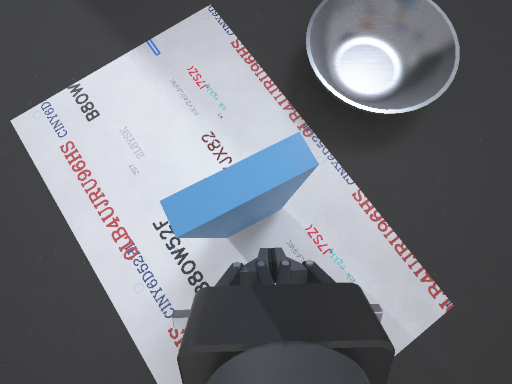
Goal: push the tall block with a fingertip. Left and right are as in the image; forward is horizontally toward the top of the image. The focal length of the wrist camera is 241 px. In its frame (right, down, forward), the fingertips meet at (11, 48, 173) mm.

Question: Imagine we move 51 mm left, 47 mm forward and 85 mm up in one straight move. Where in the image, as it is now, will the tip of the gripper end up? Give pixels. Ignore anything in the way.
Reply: (158, 157)

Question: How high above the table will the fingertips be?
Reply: 98 mm

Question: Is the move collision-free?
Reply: No.
